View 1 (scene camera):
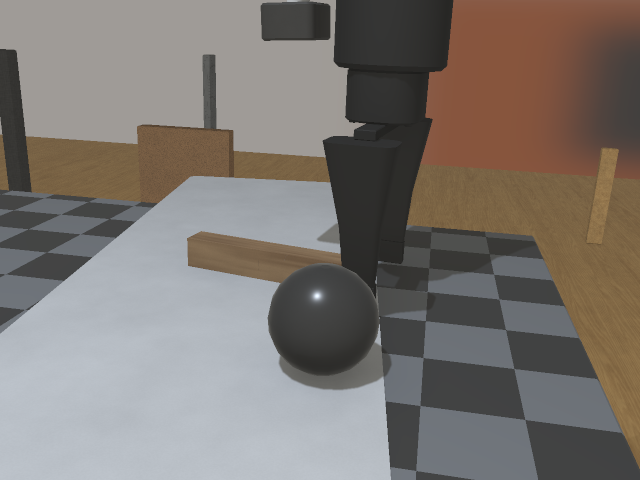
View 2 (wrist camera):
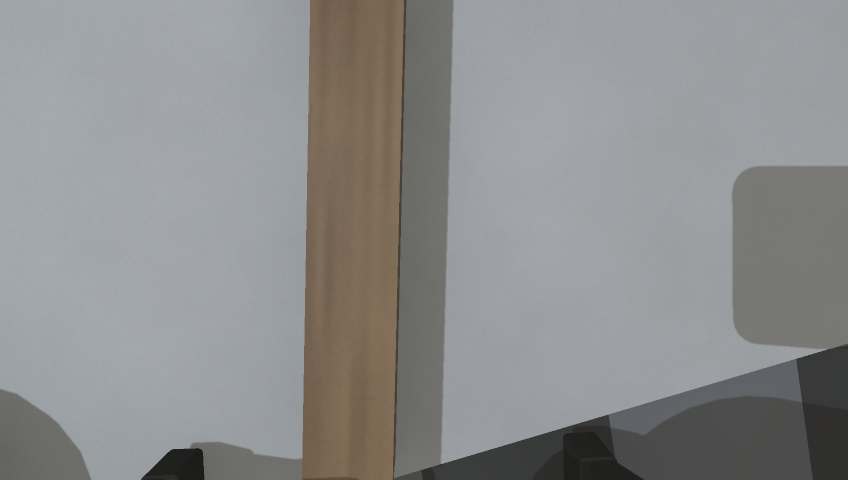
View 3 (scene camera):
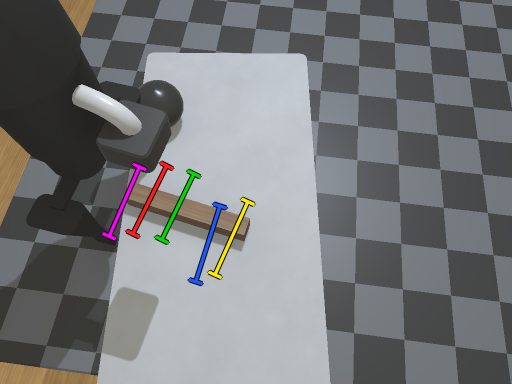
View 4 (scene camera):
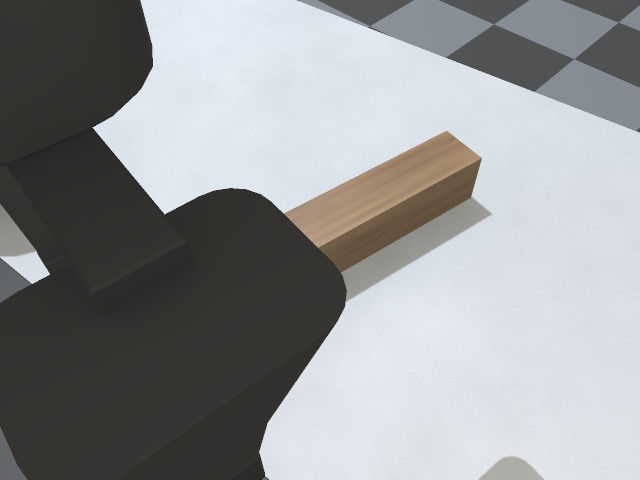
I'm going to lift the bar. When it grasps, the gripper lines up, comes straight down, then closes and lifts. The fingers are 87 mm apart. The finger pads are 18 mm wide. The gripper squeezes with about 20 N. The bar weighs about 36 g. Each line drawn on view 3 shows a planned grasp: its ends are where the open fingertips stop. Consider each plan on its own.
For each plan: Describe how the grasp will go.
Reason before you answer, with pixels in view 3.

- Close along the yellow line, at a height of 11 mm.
Open fingertips: (214, 274) and (247, 201)
Way in: clear.
The fingers overlap it by 11 mm from their tips.
Width at the pads: 19 mm
Once gripped, the pads press on it head-on.
Weight: about 36 g
Center of mass: (187, 211), 57 mm horizontally from the middle of where it's gripped
The pads can hold that.
Answer: It's held firmly, and lifts cleanly.

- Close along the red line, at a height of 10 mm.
Open fingertips: (132, 233) and (166, 165)
Way in: clear.
The fingers overlap it by 12 mm from their tips.
Width at the pads: 19 mm
Once gripped, the pads press on it head-on.
Weight: about 36 g
Center of mass: (187, 211), 45 mm horizontally from the middle of where it's gripped
The pads can hold that.
Answer: It's held firmly, and lifts cleanly.
